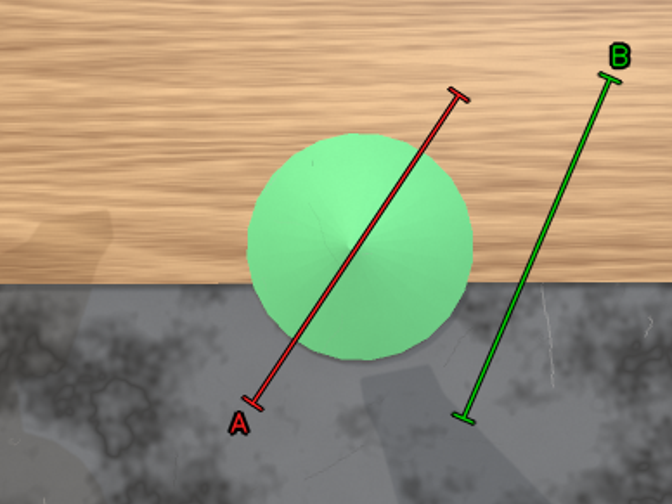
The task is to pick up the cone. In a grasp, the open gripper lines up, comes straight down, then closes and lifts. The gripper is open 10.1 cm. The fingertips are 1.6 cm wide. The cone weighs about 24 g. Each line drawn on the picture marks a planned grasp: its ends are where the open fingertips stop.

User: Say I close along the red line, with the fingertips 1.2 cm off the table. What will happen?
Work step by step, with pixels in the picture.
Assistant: Open fingertips: (252, 403) and (458, 94)
Way in: clear.
The fingers overlap it by 1.1 cm from their tips.
They meet a corner or a slope.
That's too steep for friction to hold.
Answer: It slips out of the fingers as they lift.
